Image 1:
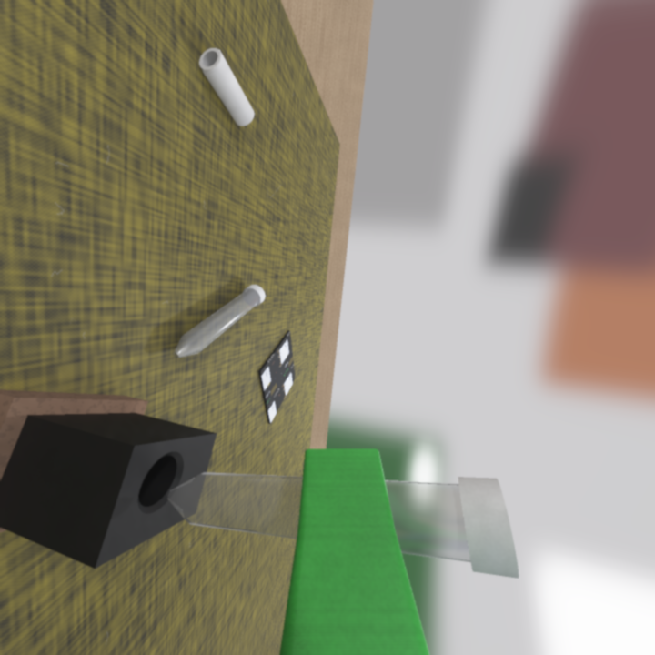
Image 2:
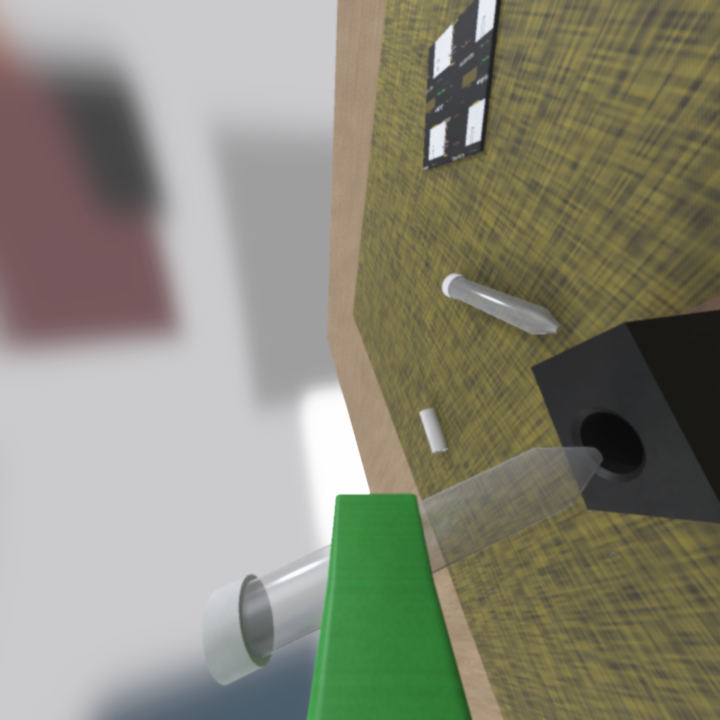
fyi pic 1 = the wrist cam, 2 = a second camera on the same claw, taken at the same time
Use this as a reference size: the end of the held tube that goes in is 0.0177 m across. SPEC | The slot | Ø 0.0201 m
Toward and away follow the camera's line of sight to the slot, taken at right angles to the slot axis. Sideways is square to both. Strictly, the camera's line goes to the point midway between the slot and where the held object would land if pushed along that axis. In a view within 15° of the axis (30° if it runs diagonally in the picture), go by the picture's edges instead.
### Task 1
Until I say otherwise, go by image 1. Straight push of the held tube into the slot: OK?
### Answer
Not yet. Tilt the held tube's tail end 7.8° down in the image and 16.0° away from the camera, pivoting on its tip. Shift the held tube 3 mm up in the image. Then push it straight in.
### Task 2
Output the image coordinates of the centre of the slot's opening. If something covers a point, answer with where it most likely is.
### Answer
(162, 481)
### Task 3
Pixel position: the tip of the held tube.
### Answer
(172, 495)
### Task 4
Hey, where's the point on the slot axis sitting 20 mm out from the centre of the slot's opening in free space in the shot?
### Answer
(202, 493)
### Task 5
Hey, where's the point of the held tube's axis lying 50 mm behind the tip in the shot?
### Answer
(275, 504)
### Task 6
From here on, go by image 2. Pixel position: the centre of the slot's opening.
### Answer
(604, 443)
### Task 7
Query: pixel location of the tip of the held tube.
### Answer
(596, 454)
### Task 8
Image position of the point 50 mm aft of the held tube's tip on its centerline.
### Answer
(451, 523)
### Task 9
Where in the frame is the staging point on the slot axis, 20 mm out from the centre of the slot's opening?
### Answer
(554, 456)
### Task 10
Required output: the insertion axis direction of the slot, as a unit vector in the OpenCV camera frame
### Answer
[0.96, -0.13, 0.24]
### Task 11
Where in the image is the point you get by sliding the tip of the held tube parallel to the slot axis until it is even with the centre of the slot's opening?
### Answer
(615, 449)
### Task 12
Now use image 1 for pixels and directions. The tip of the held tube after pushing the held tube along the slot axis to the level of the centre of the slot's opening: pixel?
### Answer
(157, 490)
